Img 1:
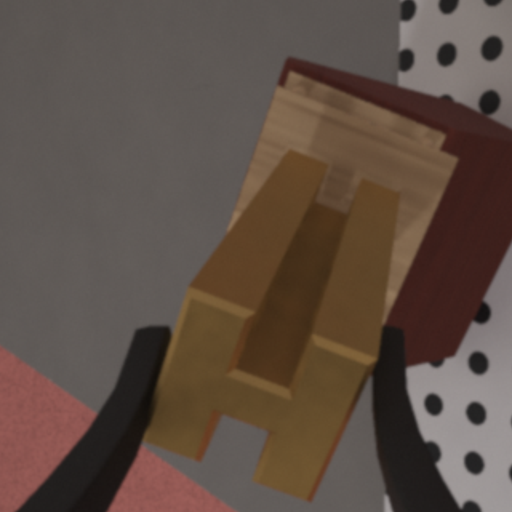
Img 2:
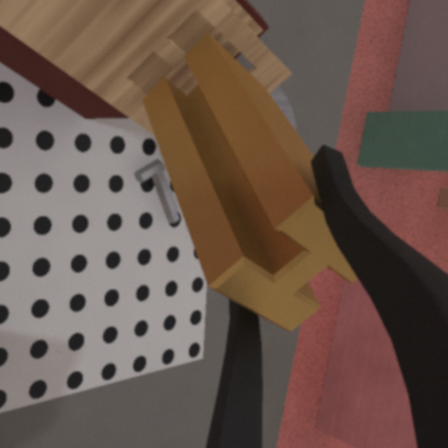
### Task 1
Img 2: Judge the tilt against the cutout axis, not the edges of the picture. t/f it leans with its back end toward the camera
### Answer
true

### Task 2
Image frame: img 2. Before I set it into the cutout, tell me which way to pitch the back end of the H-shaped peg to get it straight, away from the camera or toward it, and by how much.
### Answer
Away from the camera by 5°

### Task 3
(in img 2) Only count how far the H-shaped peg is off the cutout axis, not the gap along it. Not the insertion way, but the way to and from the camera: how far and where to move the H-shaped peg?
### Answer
2.4 mm closer to the camera

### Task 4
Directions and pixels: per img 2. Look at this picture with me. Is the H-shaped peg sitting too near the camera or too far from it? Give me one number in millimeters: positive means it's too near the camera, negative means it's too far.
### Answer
-2.4 mm

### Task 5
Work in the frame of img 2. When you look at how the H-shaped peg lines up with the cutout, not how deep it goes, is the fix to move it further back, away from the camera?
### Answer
No

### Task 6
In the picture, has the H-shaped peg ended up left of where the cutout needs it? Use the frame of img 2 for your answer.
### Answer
No

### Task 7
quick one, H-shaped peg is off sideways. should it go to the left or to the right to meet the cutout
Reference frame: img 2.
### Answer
to the left

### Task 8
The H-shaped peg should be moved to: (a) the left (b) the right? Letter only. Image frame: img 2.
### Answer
a

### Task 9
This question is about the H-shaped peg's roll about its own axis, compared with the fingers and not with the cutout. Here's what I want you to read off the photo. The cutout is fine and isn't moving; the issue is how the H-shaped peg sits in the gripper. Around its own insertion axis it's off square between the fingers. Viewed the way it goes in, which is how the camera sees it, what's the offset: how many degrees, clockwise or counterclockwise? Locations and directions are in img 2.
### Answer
21 degrees clockwise

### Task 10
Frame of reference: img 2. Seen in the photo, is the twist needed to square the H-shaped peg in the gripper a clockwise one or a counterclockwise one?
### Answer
It's a counterclockwise twist.

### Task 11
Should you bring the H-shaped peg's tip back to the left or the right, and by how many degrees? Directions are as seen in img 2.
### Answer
The right, 2°

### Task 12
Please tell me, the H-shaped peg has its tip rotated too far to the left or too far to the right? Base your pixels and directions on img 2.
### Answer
Too far to the left.

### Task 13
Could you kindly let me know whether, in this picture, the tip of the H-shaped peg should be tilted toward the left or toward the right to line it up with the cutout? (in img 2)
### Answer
The tip should be tilted toward the right.
